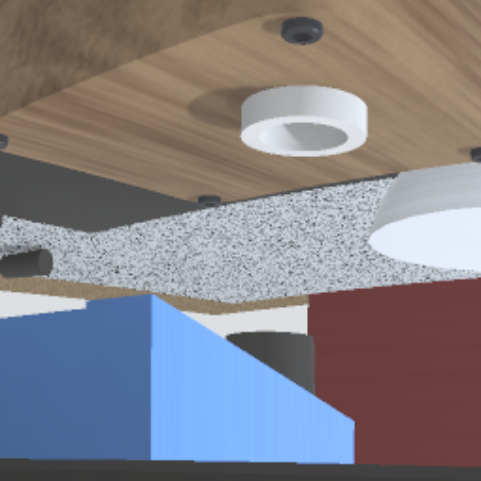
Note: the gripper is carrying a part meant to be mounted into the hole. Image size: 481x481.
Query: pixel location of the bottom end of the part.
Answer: x=269, y=337
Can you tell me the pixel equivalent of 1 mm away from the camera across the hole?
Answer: 2.0
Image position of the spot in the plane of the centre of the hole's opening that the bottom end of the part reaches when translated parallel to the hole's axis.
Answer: x=274, y=119
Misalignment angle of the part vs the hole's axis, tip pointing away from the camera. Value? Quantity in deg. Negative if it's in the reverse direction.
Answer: +1
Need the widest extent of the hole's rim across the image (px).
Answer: 89 px
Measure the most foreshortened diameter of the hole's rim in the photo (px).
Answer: 29 px
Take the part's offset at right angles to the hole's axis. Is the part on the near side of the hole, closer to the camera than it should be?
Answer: Yes
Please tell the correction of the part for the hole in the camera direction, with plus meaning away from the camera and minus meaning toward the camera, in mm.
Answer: +8.7 mm
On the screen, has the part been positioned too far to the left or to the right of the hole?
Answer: It has been positioned too far to the left.
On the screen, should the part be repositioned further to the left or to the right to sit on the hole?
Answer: It should be repositioned further to the right.
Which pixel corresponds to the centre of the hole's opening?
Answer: x=303, y=137
